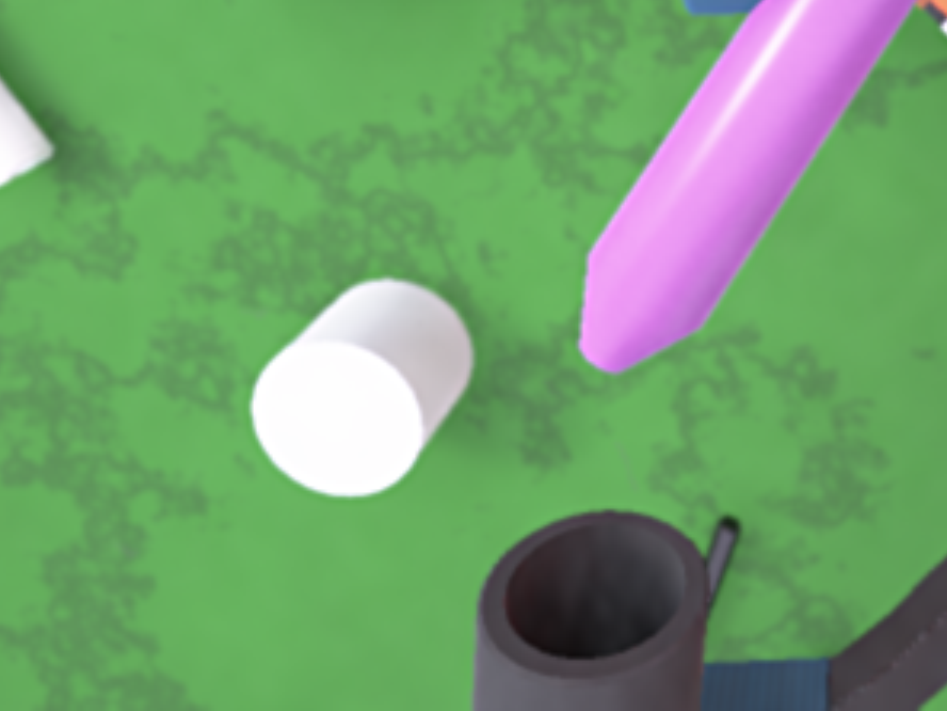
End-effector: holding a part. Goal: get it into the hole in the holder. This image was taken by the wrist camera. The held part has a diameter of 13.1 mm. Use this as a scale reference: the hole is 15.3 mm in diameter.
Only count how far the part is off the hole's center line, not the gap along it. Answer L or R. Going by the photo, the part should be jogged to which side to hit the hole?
R
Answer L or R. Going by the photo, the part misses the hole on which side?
L
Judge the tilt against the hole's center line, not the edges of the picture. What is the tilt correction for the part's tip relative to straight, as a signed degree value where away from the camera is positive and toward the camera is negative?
+4°
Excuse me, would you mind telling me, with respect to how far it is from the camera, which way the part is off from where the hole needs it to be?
Too far from the camera
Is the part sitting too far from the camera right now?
Yes
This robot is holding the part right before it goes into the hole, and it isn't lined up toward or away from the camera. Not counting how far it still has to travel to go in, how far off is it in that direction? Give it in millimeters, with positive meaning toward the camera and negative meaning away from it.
-14.3 mm
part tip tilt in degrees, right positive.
-30
